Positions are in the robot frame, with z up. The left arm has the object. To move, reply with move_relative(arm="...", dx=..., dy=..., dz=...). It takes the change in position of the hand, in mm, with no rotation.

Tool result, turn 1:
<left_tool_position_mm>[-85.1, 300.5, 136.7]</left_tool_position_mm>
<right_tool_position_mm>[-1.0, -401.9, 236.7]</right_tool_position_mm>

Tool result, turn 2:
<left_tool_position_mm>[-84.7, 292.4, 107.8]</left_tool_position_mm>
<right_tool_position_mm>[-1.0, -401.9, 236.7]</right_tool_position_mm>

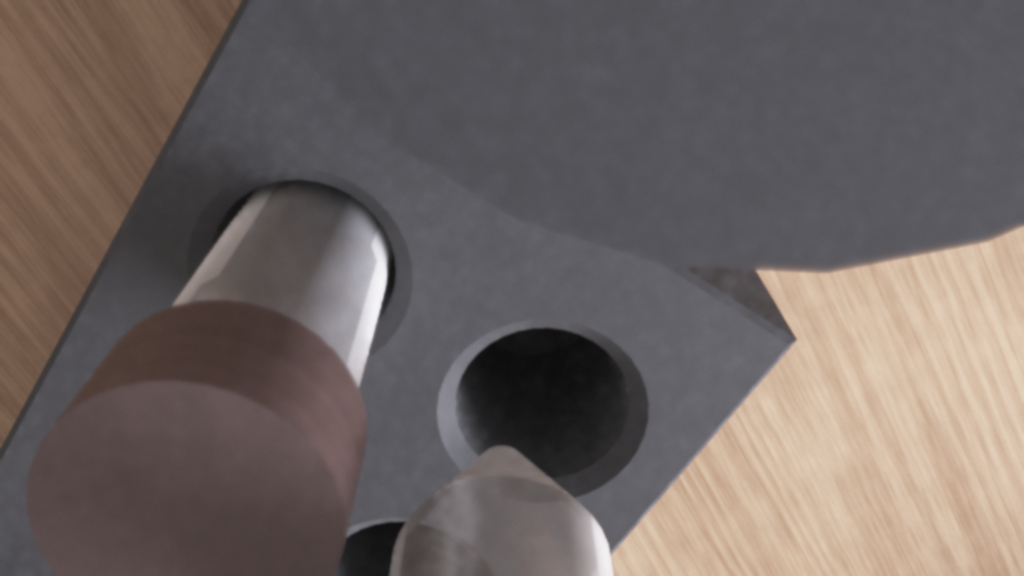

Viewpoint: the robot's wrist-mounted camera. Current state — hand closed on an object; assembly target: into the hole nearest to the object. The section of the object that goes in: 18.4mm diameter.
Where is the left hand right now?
[-84.7, 292.4, 107.8]

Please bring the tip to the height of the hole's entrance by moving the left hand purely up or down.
move_relative(arm="left", dx=0.0, dy=0.0, dz=-16.6)
